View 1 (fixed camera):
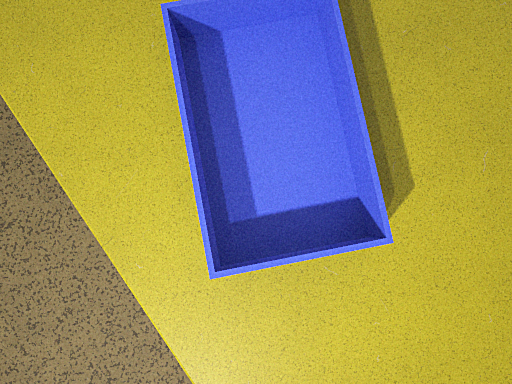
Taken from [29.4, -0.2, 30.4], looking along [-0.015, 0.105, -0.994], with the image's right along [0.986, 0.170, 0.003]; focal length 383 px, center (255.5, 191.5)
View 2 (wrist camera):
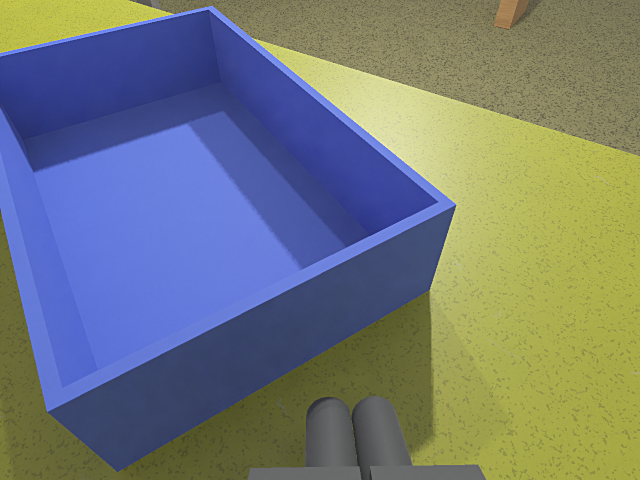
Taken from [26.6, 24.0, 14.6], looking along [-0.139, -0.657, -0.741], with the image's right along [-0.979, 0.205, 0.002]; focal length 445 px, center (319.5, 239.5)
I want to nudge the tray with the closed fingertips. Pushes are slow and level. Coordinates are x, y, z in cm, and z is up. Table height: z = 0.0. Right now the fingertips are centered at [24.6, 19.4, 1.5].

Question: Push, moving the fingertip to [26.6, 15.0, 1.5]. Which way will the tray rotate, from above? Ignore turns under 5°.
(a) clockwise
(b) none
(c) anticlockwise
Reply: b

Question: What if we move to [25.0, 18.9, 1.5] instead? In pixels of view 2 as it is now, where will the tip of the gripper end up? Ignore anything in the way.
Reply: [333, 401]

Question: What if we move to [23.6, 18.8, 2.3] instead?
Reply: [383, 379]

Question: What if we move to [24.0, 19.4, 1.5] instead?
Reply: [370, 410]

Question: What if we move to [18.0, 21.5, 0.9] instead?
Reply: [589, 449]

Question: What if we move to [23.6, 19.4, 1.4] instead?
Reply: [384, 409]
